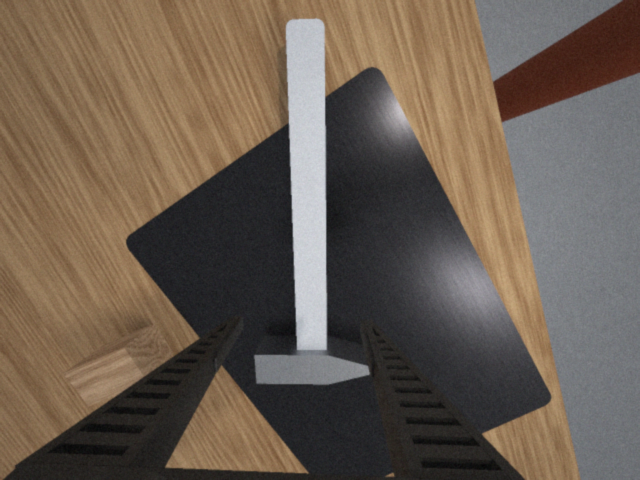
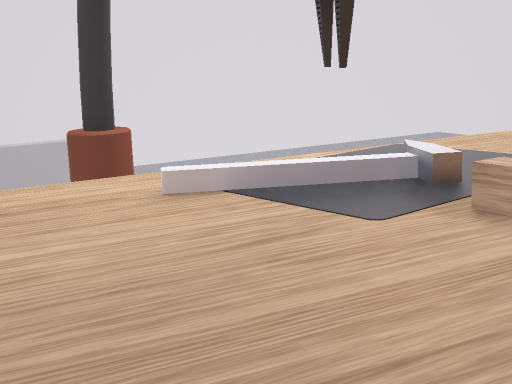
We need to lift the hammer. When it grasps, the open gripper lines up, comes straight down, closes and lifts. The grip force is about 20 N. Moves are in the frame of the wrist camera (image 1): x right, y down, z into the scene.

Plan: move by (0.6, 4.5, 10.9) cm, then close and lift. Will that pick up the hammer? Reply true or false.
true

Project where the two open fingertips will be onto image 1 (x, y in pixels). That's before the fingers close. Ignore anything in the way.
(288, 331) and (346, 333)

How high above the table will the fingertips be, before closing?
0.5 cm

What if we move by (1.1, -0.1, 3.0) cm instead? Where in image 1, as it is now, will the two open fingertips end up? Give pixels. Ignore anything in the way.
(279, 302) and (371, 304)

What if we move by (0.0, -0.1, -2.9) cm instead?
(215, 347) and (374, 352)
